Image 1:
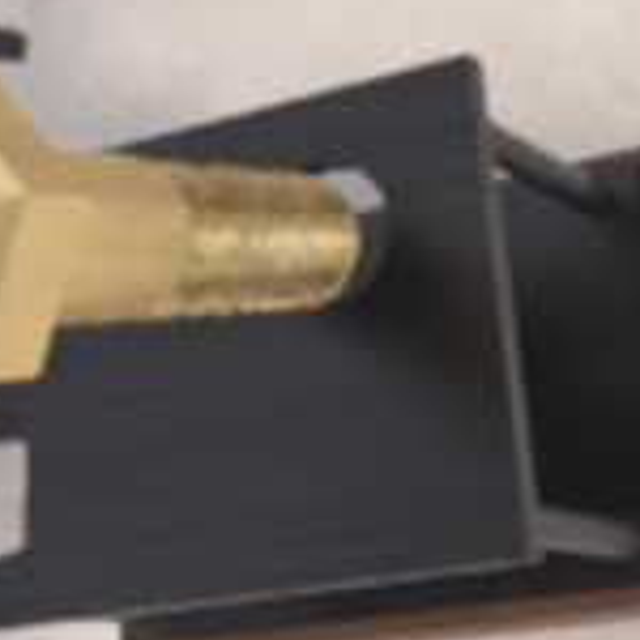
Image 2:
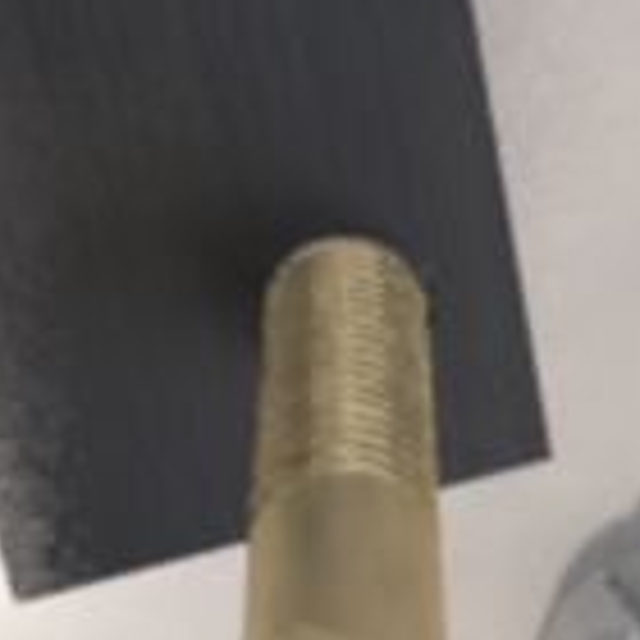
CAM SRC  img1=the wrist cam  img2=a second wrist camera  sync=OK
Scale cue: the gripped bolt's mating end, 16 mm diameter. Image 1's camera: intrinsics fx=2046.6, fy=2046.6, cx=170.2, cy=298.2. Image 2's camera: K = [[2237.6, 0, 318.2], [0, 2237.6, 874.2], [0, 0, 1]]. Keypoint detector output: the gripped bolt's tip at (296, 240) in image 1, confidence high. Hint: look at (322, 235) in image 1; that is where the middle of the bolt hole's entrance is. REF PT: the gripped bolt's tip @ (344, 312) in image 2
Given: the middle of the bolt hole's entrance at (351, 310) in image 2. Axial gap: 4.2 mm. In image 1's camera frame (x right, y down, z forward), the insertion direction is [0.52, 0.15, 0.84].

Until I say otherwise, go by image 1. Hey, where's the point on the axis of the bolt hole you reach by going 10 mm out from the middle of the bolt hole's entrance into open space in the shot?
(281, 219)

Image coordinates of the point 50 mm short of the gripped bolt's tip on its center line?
(107, 237)

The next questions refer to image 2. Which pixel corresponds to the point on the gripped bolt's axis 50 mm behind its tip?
(344, 569)

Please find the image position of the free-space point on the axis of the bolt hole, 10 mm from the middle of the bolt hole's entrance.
(369, 338)

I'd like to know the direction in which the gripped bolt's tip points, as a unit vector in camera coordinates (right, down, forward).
[0.01, -0.61, 0.80]

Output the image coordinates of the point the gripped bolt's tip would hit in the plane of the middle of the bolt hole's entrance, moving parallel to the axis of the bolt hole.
(337, 301)

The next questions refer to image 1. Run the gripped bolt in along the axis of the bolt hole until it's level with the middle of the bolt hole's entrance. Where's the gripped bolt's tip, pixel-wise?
(313, 246)

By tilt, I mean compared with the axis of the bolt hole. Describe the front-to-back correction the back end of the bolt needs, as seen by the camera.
Leaning away from the camera

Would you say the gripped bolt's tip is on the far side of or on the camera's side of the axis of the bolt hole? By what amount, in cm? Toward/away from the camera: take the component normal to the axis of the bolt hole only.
far side, 0.05 cm

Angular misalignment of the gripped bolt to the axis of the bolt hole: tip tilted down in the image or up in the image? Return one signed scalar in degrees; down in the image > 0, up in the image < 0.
-7

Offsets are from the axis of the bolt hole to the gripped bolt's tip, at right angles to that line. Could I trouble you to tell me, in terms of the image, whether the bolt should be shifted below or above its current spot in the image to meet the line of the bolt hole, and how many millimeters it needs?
Above, 1.6 mm

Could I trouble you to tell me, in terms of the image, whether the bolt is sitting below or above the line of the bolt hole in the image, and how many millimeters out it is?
Below, 1.6 mm

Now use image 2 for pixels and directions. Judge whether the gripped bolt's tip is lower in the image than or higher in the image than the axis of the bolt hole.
higher
